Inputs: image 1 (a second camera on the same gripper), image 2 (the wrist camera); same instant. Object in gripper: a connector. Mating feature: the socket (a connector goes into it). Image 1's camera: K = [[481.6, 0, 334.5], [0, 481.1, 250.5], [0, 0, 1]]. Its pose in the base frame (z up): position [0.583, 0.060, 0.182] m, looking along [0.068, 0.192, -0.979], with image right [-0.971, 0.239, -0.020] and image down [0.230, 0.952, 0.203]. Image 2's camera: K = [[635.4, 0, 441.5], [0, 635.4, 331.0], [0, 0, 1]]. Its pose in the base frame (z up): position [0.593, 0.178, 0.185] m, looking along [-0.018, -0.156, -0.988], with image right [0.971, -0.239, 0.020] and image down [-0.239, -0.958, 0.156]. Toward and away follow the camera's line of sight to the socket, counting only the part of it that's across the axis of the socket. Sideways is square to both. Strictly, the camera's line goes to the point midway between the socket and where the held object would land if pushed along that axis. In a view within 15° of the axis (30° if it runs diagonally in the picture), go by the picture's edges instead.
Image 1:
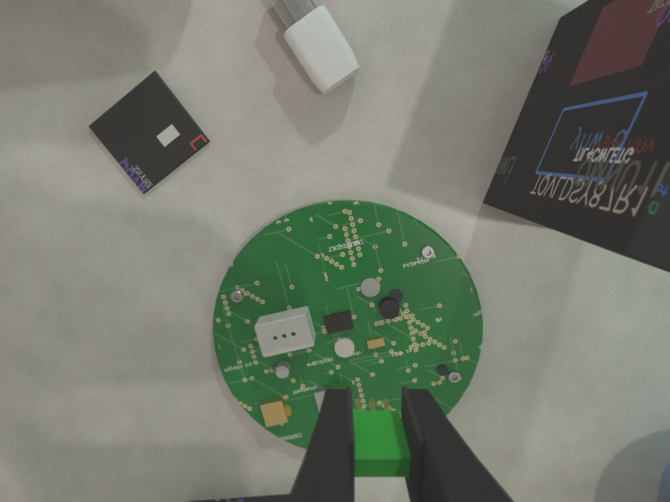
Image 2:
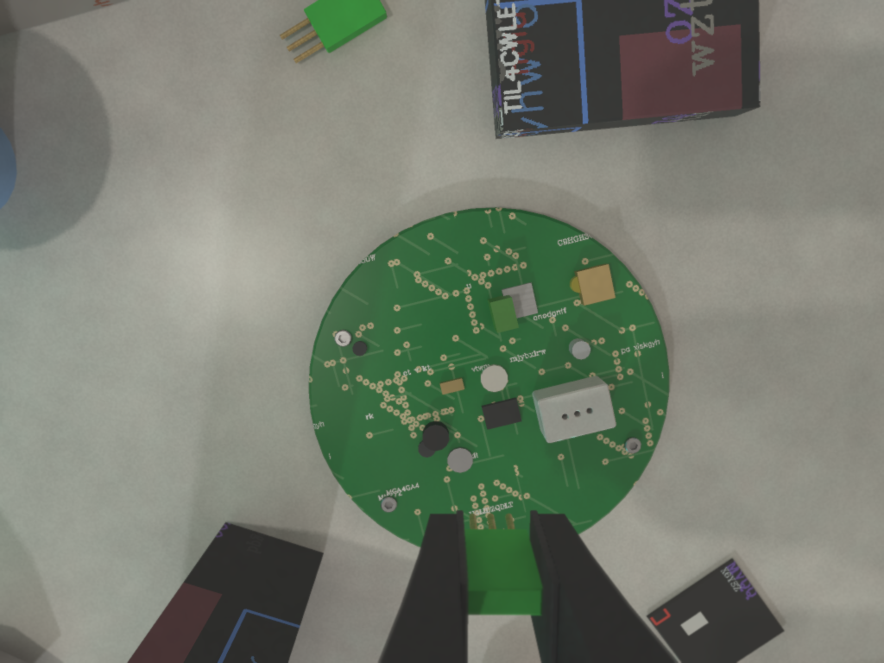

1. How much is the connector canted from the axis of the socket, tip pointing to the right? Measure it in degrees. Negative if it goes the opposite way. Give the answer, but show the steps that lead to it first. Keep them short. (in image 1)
Tip at (371, 400)
20 mm back along its center line: (378, 445)
If it were straight, that would be at (376, 447)
The difference has a component of 1.6 px to the right
At about 4.63 px/mm, that's 1.6 / 4.63 = 0.3 mm
Its rear end leans asin(0.3 / 20) = 1° that way, so its tip points to the left
=> -1
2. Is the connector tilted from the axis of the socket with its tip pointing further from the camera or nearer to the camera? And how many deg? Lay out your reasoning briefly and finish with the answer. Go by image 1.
If it were straight, the connector would be seen about 29° from end-on
It's seen about 28° from end-on
Its rear end leans 29 - 28 = 1° nearer to the camera, so its tip points further from the camera
=> Further, 1°
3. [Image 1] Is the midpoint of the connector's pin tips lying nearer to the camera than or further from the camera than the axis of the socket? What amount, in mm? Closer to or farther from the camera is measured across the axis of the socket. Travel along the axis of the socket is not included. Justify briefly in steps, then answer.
Image 1: tip at (371, 400), socket at (284, 336)
Image 2: tip at (490, 516), socket at (577, 413)
Let g be the gap along the axis, d the offset away from image 1's camera, and s the offset to the right in image 1
s ≈ 28.6 mm
In image 1 it looks 8.7 mm out along the axis: 0.39 g + 0.9 d - 0.19 s = 8.7
In image 2 it looks 5.2 mm out along the axis: 0.36 g - 0.65 d - 0.67 s = 5.2
Solving: g = 53.9 mm, d = -7.6 mm
=> Nearer, 7.6 mm
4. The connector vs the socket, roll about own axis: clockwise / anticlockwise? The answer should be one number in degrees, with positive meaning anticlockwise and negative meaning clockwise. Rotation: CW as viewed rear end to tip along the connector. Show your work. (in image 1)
Across its tip, its midline runs from (355, 400) to (387, 400)
Matched to the socket, that would run from (356, 404) to (387, 396)
So it's rolled about 14° clockwise
=> -14
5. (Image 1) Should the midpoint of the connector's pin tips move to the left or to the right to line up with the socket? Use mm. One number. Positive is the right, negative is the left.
-28.6
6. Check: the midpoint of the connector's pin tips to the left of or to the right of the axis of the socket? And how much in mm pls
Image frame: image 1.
Right, 28.6 mm
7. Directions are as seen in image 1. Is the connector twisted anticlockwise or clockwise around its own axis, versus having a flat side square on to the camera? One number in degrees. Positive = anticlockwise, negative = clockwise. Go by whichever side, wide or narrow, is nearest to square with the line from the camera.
-9
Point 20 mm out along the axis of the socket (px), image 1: (276, 359)
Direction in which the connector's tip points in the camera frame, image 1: [0.00, -0.18, 0.98]
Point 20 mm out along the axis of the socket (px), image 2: (596, 436)
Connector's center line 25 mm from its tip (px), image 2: (502, 591)
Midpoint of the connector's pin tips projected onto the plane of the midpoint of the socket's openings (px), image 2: (471, 430)
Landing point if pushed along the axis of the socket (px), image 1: (363, 325)
